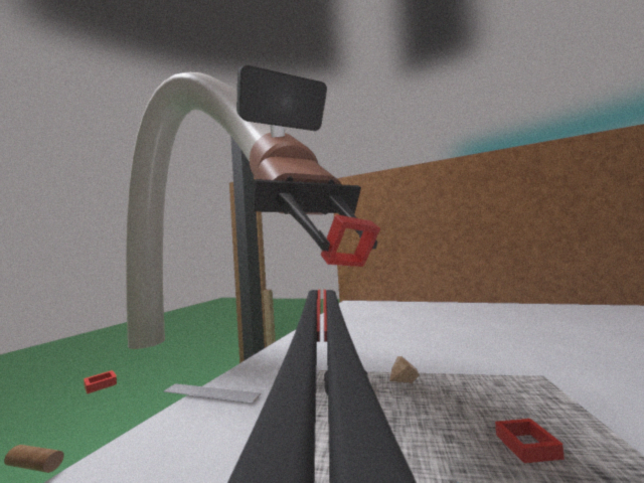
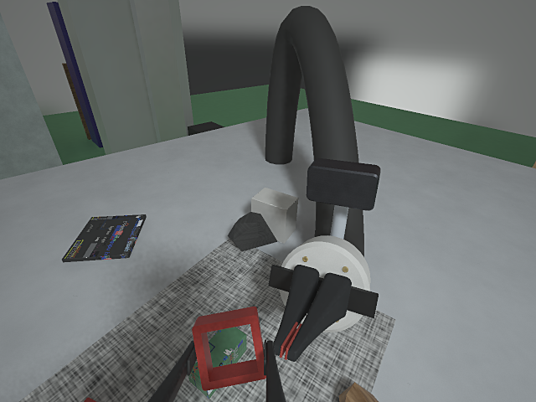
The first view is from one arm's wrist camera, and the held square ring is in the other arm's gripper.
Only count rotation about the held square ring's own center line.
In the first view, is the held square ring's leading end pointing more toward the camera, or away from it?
Toward
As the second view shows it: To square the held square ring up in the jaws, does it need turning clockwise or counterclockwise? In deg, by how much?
Clockwise, 9.5°
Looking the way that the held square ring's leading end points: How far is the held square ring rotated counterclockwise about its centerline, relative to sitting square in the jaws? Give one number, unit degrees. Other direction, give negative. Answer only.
9.5
